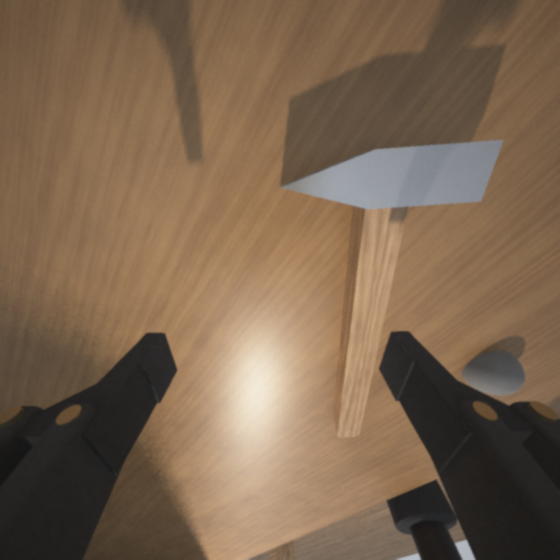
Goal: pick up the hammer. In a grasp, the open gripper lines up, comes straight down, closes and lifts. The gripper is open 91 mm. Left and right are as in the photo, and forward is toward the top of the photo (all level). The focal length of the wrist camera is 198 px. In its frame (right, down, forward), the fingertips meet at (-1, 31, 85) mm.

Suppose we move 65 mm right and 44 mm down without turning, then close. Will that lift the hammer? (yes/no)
yes
